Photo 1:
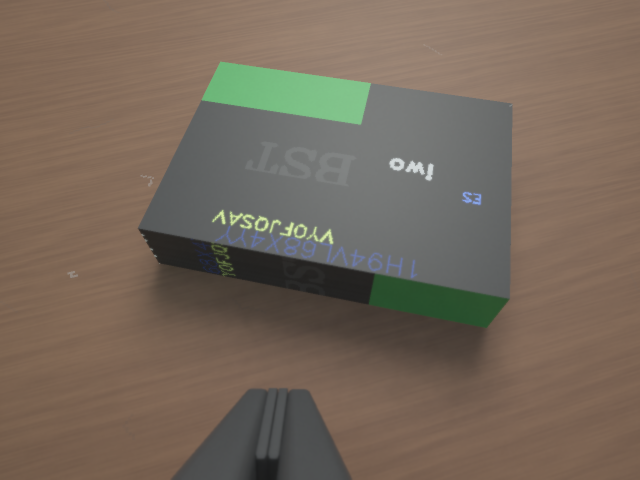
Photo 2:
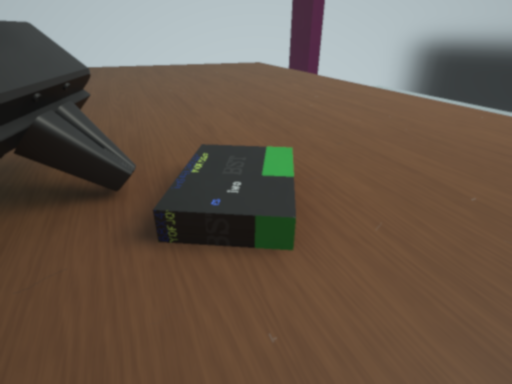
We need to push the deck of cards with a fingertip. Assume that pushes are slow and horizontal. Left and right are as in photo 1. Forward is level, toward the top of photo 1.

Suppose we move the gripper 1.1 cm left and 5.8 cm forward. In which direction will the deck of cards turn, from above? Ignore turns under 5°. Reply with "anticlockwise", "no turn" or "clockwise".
clockwise

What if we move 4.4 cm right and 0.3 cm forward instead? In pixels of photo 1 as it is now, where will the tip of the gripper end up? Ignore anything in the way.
(469, 403)

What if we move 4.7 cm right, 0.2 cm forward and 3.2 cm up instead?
(538, 366)
